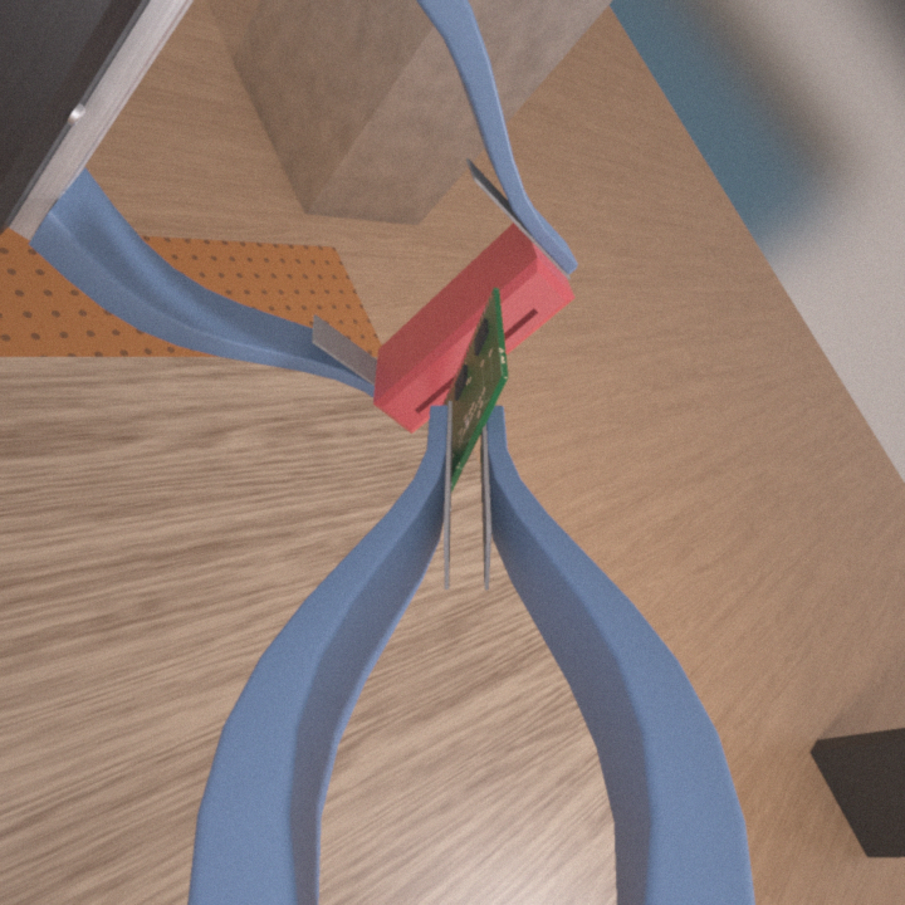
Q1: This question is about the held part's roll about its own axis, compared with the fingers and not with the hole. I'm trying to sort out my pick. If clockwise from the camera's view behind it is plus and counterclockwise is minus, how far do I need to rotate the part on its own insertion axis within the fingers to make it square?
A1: -21°
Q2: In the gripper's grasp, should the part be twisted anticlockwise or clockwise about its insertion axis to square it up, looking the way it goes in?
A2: Anticlockwise
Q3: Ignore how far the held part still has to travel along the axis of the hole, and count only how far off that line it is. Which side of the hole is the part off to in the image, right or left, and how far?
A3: Left, 2.9 mm
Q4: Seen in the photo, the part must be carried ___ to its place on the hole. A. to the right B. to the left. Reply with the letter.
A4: A
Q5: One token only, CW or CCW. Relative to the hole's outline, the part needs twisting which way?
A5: CW
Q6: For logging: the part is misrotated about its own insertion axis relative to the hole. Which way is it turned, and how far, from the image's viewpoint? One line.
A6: counterclockwise 25 degrees
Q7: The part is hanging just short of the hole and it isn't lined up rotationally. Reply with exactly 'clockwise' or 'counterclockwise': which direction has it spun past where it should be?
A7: counterclockwise
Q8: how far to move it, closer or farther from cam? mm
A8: farther, 6.0 mm
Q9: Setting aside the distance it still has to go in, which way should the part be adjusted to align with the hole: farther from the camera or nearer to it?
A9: Farther
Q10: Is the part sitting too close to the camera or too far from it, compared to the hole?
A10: Too close
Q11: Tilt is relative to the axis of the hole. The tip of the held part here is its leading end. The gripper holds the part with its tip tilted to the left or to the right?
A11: The tip is tilted to the right.
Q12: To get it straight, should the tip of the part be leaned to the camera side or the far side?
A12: Lean it 2° to the camera side.
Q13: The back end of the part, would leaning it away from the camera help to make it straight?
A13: Yes
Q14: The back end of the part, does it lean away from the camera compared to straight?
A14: No
